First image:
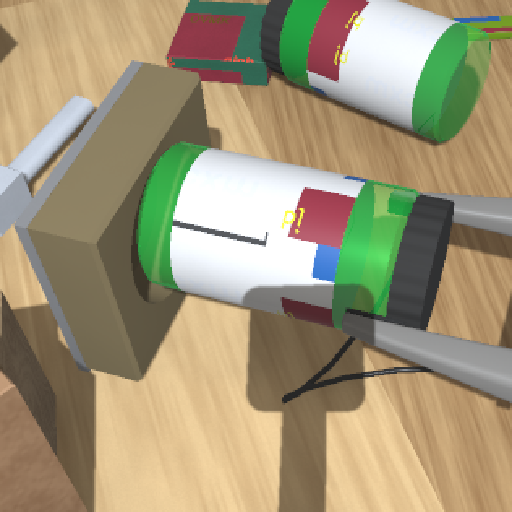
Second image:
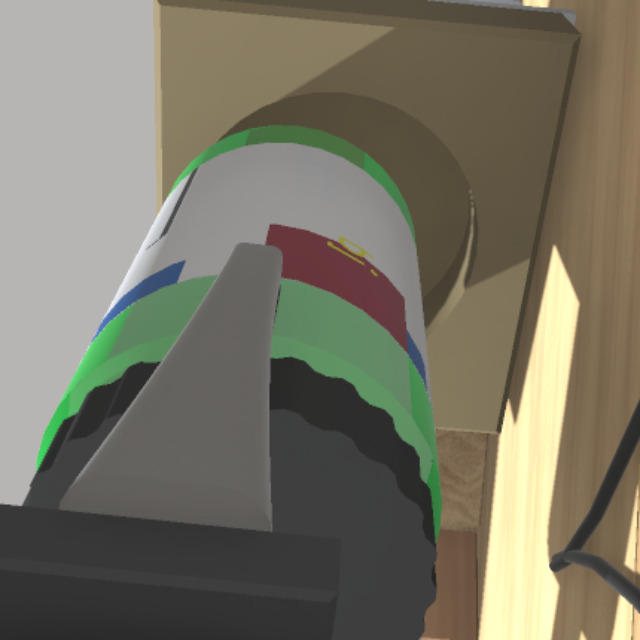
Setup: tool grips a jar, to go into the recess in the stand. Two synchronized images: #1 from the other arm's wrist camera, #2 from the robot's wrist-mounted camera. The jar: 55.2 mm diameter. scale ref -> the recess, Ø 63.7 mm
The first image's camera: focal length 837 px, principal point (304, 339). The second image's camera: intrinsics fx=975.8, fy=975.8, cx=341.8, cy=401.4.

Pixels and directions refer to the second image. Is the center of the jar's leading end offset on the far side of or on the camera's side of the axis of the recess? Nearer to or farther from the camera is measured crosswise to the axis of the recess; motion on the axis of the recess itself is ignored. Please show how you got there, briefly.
The second image: leading end at (287, 250), recess at (330, 241)
The first image: leading end at (168, 213), recess at (169, 225)
Let g be the gap along the axis, d the offset away from the second image's camera, and s the offset to the right in the second image
s ≈ -8.9 mm
In the second image it looks 2.8 mm out along the axis: 0.38 g + 0.93 d + 0.05 s = 2.8
In the first image it looks -1.3 mm out along the axis: 0.92 g - 0.27 d + 0.28 s = -1.3
Solving: g = 2.1 mm, d = 2.6 mm
Answer: Far side

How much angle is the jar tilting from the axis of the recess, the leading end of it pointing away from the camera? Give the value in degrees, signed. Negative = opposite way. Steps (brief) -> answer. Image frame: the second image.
If it were straight, the jar would be seen about 23° from end-on
It's seen about 23° from end-on
Its tail end leans 23 - 23 = 0°
Answer: 0
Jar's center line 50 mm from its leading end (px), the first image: (290, 241)
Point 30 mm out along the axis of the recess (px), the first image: (239, 241)
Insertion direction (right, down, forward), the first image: [-0.95, -0.24, 0.21]
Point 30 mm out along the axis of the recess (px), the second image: (325, 300)
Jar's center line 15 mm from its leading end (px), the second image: (282, 278)
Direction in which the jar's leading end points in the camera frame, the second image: [0.03, -0.52, 0.85]
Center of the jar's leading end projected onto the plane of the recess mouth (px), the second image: (288, 246)
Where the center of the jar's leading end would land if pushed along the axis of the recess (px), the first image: (163, 212)

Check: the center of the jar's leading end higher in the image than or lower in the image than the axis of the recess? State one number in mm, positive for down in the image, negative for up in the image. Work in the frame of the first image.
-4.3

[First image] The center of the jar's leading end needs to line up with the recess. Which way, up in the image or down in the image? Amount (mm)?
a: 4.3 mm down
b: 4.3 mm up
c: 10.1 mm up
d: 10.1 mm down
a
